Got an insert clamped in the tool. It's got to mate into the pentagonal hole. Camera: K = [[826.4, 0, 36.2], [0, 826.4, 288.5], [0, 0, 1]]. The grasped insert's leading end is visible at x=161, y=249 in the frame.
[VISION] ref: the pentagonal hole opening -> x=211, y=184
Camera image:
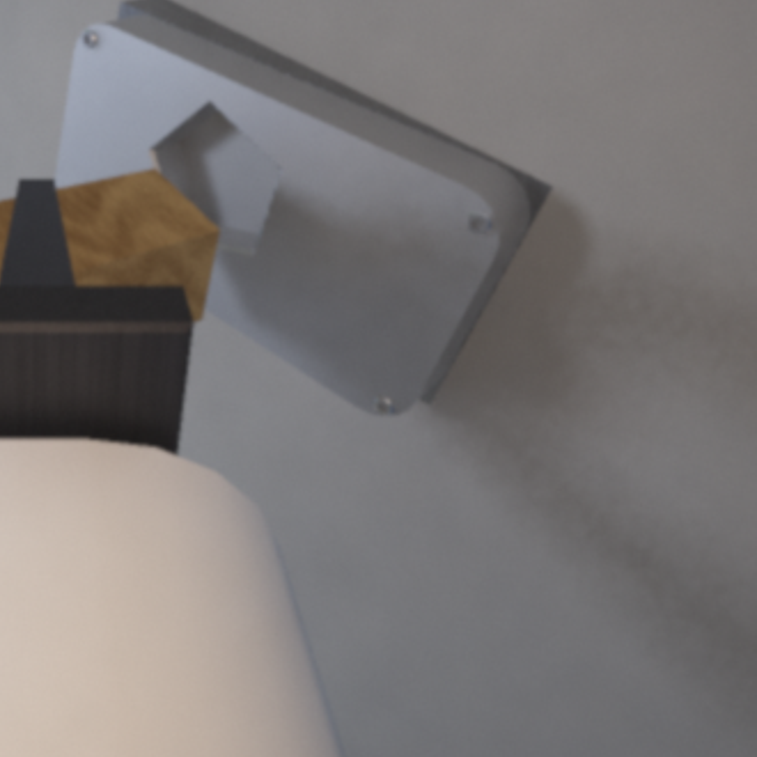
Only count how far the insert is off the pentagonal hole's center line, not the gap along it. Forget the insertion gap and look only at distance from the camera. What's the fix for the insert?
Move it toward the camera.
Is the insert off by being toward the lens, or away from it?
Away from the lens, 4 mm.
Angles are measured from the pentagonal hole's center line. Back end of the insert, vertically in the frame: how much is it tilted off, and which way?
8°, up
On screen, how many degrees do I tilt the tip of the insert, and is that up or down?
8°, up
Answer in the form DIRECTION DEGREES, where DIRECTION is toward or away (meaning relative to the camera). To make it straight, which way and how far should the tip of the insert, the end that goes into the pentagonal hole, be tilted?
away 2
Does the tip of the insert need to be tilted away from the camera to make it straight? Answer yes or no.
yes
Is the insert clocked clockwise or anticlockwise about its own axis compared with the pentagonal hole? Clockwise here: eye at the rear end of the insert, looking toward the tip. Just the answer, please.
anticlockwise
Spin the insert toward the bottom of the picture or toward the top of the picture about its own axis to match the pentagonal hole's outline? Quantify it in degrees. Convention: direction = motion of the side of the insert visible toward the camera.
8 degrees down
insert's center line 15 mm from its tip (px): x=116, y=262
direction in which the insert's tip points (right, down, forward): [0.79, -0.23, 0.56]
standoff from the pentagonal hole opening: 23 mm
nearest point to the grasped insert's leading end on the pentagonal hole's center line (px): x=154, y=210
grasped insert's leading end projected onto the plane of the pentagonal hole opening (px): x=217, y=221
